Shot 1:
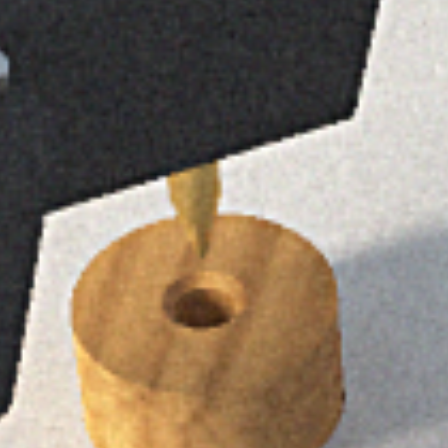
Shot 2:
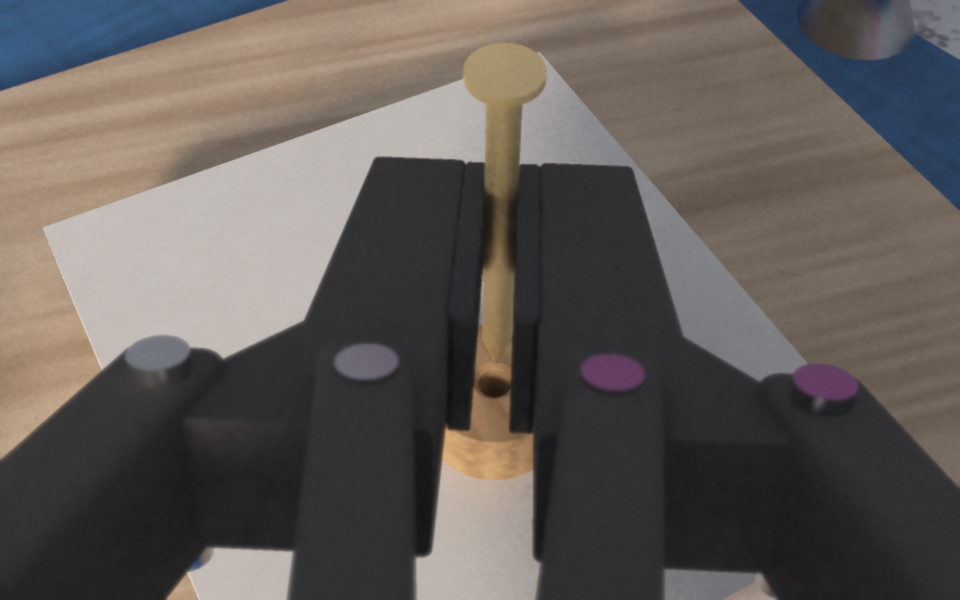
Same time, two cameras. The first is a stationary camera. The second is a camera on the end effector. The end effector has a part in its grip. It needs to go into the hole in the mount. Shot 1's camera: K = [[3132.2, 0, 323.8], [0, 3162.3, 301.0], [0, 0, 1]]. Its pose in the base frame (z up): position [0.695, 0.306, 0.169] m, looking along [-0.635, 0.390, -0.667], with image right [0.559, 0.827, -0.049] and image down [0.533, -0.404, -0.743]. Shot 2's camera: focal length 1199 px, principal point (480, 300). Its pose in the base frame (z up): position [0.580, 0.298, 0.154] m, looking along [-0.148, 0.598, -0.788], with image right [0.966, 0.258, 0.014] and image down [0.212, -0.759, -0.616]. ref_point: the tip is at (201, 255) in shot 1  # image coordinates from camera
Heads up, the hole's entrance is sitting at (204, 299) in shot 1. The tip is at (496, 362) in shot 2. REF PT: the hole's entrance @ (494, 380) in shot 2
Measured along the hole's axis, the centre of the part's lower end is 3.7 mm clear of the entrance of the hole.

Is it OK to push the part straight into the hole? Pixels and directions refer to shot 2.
Yes. It's lined up and straight, so slide it straight in.
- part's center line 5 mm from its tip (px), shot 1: (195, 195)
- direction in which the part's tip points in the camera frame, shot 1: [0.05, 0.75, 0.66]
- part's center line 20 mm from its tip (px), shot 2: (499, 253)
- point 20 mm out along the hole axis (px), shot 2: (499, 276)
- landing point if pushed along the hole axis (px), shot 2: (495, 379)
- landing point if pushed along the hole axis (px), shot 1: (206, 299)
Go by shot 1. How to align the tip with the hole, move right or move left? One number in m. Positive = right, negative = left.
-0.0001
